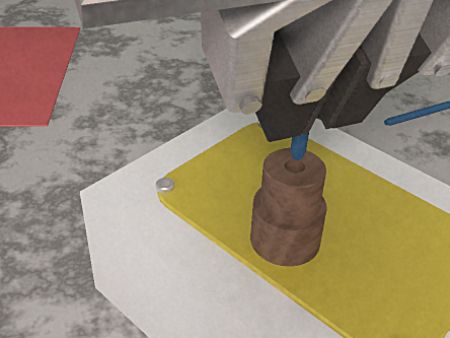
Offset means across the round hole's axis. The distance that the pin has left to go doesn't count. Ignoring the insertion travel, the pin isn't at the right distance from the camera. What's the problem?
It's too far from the camera.
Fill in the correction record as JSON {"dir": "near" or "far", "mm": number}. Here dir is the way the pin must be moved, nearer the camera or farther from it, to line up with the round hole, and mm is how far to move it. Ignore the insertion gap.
{"dir": "near", "mm": 0.8}
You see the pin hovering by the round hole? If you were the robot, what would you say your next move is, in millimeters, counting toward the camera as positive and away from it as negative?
+0.8 mm
